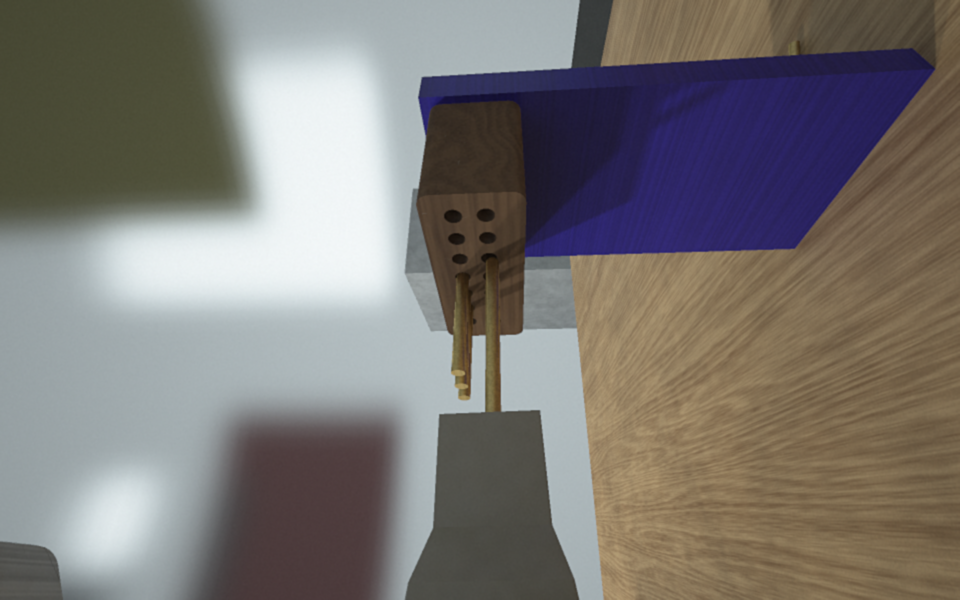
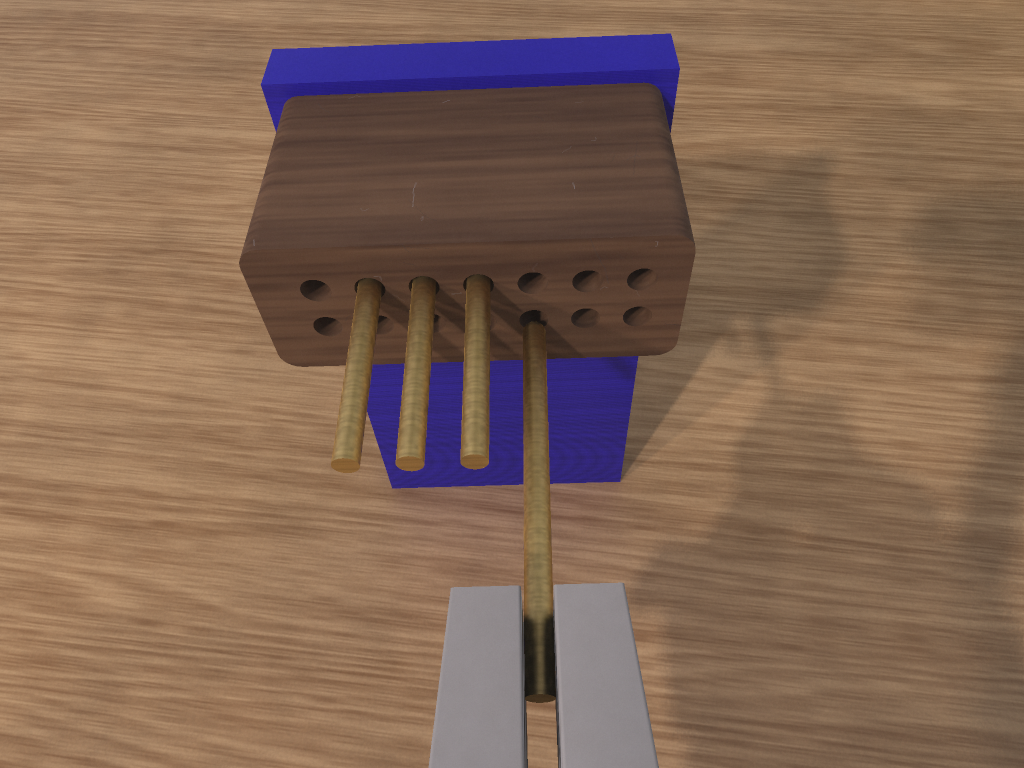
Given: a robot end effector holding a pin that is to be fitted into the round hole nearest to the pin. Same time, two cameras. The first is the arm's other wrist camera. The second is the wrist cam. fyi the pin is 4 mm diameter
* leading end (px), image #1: (492, 258)
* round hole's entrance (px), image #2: (533, 319)
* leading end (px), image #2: (534, 324)
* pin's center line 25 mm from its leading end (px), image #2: (536, 443)
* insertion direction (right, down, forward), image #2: [-0.02, -0.80, 0.60]
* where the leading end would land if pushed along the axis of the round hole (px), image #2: (534, 323)

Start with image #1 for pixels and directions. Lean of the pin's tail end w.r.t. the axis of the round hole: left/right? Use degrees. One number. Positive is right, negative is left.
0
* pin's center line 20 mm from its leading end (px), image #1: (492, 313)
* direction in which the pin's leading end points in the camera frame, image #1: [0.01, -0.83, 0.56]
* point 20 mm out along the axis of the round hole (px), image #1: (488, 312)

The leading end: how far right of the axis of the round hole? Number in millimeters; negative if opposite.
+1

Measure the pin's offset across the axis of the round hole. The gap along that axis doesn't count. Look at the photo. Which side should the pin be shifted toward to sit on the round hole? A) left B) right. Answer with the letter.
A

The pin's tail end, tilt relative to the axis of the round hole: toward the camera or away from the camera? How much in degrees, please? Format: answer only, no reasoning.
1° away
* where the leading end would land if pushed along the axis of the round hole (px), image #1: (492, 258)
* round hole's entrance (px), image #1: (489, 258)
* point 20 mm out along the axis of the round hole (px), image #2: (537, 413)
